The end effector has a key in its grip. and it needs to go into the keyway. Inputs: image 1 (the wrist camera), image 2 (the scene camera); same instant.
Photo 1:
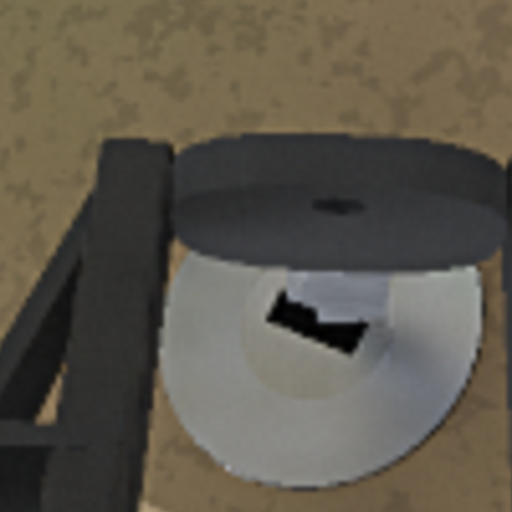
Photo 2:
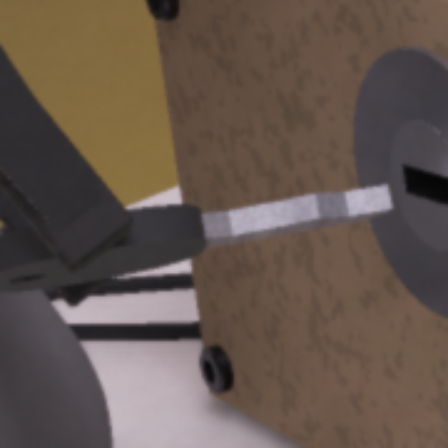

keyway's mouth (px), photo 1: (316, 322)
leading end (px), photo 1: (334, 307)
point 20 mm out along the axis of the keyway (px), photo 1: (245, 238)
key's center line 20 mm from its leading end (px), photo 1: (336, 252)
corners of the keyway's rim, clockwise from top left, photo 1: (281, 288), (369, 324), (353, 357), (264, 320)
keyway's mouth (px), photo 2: (428, 185)
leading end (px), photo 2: (388, 198)
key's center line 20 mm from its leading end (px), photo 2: (211, 229)
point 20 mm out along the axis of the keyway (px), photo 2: (271, 230)
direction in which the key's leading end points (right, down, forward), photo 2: [0.97, -0.16, 0.17]
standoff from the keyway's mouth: 3.7 mm
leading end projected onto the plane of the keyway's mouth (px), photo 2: (416, 190)
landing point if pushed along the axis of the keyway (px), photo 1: (346, 322)
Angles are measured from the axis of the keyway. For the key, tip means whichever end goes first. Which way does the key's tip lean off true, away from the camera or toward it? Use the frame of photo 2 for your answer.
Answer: Toward
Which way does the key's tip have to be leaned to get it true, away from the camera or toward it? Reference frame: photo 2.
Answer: Away
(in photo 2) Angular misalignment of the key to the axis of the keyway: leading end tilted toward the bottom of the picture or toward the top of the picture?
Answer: down
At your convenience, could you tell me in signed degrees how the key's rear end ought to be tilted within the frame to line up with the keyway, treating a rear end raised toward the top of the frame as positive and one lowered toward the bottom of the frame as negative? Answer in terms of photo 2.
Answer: -6.3°
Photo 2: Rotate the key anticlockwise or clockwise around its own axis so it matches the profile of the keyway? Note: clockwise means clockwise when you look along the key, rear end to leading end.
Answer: clockwise
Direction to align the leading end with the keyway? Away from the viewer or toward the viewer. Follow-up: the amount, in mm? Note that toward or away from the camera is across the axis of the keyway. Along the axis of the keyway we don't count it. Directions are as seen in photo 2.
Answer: 2.8 mm toward
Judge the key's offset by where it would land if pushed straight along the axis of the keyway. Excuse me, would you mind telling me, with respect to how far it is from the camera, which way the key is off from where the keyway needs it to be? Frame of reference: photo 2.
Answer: Too far from the camera
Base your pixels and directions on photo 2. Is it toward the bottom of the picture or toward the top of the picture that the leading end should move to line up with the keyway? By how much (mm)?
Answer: 0.2 mm up
